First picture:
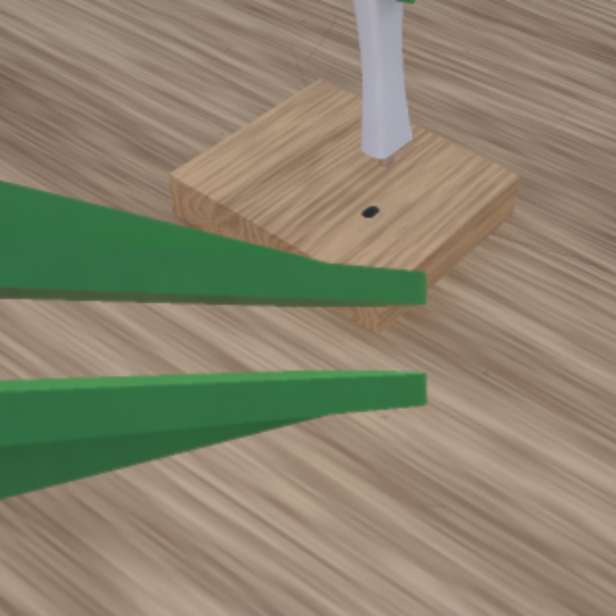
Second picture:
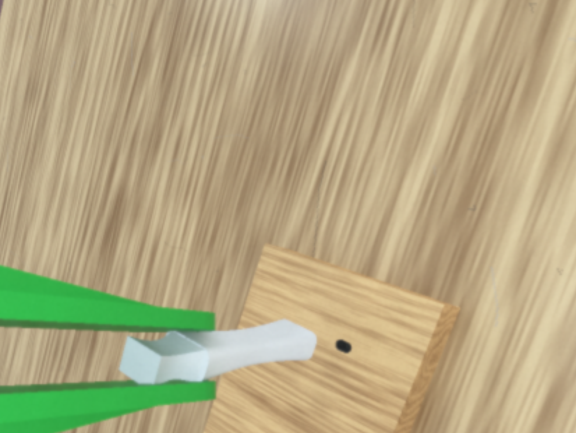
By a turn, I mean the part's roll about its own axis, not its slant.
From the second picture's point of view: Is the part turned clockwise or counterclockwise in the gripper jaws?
clockwise

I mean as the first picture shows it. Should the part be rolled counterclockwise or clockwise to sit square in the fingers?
counterclockwise

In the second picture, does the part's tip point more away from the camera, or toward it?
away

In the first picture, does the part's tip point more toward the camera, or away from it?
away
